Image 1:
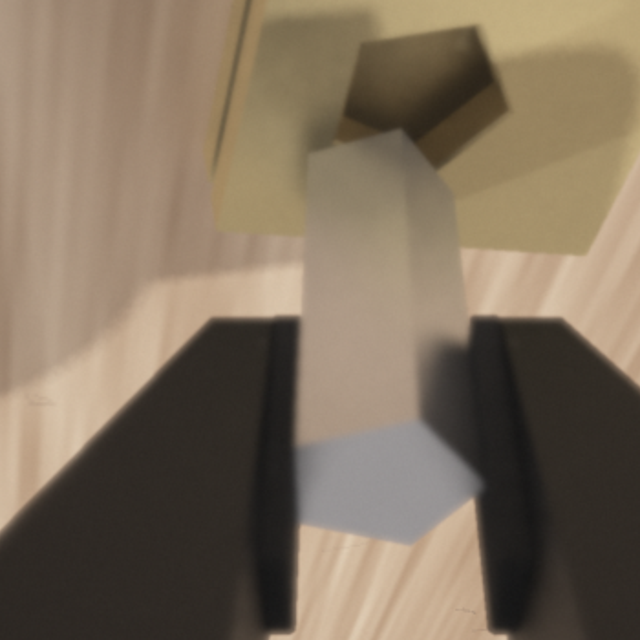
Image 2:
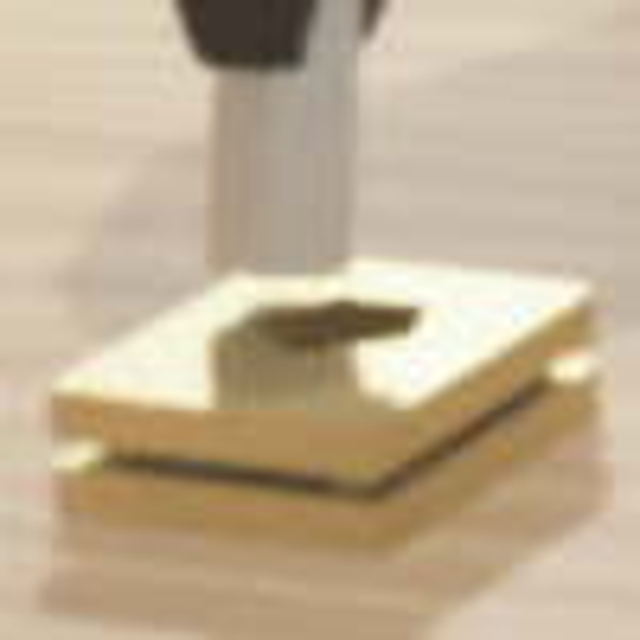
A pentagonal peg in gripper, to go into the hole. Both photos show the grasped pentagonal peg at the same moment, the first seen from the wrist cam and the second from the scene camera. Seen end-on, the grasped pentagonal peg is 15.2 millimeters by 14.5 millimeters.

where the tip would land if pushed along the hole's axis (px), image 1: [366, 171]
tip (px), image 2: [285, 271]
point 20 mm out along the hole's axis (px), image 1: [477, 236]
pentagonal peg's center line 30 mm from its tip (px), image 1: [380, 414]
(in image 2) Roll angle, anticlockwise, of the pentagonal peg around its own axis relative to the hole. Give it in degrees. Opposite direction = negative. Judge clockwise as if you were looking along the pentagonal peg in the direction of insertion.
14
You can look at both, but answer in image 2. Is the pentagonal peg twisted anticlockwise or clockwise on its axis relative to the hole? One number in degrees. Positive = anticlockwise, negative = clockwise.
14
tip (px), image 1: [373, 192]
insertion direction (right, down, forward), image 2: [0.02, 0.97, 0.24]
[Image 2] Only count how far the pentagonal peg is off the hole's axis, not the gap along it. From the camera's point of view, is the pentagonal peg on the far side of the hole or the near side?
The far side
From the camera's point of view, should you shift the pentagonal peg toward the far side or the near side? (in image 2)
The near side
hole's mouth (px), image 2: [344, 323]
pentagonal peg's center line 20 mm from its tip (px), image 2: [293, 75]
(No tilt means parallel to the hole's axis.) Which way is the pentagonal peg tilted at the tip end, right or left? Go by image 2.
Left
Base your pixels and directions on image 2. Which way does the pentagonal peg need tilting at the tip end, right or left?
Right
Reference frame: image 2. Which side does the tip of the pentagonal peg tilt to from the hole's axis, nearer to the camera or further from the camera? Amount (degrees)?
nearer, 9°
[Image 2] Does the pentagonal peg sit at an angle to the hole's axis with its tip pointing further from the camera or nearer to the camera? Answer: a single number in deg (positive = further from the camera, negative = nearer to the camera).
-9
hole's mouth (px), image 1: [423, 103]
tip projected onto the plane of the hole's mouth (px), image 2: [287, 304]
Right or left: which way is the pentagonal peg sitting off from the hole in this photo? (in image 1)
left
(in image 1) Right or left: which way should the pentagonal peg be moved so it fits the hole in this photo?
right
